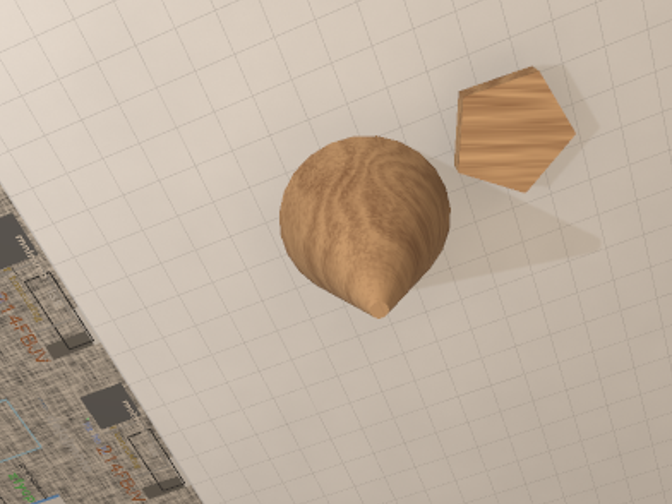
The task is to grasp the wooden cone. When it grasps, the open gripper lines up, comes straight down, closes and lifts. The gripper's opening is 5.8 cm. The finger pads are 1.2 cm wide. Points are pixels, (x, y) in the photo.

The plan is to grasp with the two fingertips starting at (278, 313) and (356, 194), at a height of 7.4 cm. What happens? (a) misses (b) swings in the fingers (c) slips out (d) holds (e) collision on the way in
a
